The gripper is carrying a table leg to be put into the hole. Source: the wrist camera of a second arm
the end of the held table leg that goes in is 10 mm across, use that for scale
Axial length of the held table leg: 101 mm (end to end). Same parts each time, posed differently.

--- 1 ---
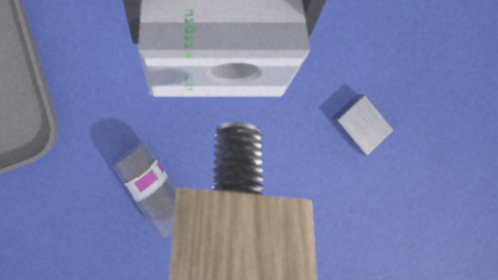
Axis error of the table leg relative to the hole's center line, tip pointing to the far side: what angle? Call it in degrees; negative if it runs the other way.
5
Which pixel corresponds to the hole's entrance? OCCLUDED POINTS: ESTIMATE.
(234, 73)

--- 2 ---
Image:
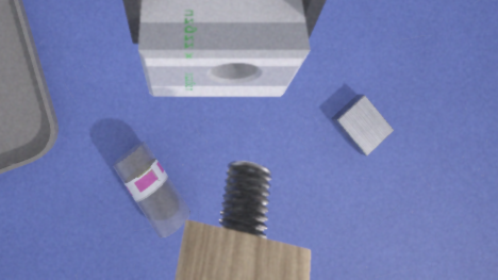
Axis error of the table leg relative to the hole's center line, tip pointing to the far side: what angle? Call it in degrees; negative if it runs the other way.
7
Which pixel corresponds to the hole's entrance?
(234, 73)

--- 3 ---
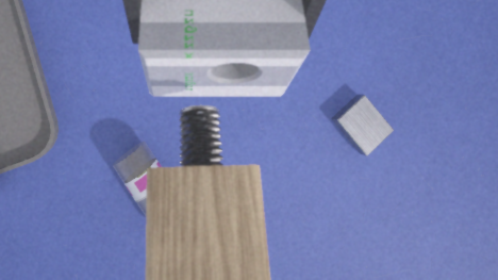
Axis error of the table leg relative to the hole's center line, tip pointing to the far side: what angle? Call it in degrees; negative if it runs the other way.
0
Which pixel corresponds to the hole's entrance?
(234, 73)
